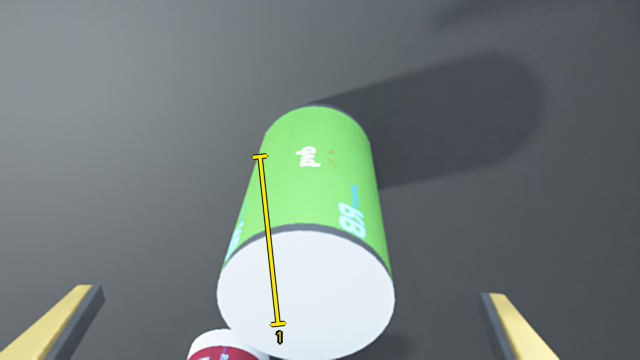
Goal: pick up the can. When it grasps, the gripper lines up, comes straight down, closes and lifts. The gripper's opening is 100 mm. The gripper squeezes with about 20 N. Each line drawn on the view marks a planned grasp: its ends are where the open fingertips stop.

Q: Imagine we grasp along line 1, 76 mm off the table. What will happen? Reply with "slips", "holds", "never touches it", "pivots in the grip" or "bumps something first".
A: slips

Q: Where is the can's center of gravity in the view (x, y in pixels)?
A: [312, 211]
